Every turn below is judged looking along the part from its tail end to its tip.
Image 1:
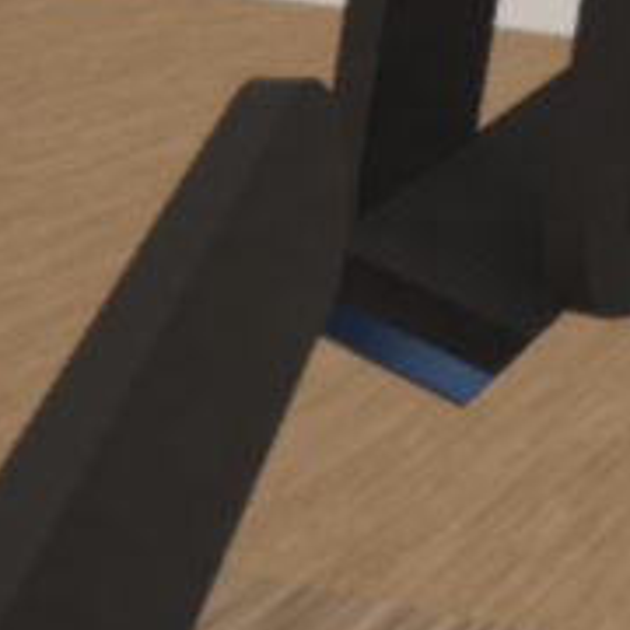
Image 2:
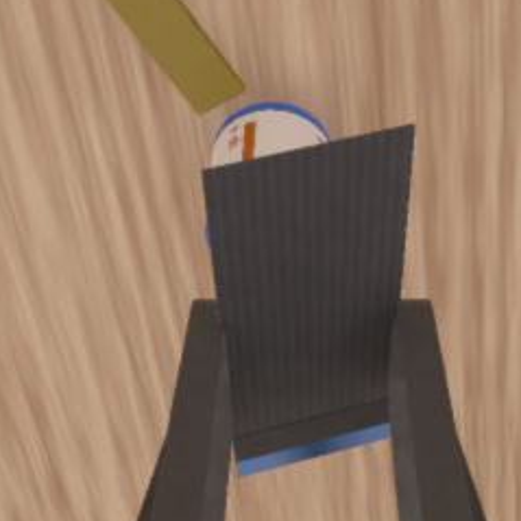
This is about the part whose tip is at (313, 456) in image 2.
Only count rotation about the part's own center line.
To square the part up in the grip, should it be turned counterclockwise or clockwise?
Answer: Clockwise
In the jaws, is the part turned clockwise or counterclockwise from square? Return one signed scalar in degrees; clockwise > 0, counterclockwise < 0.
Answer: -16
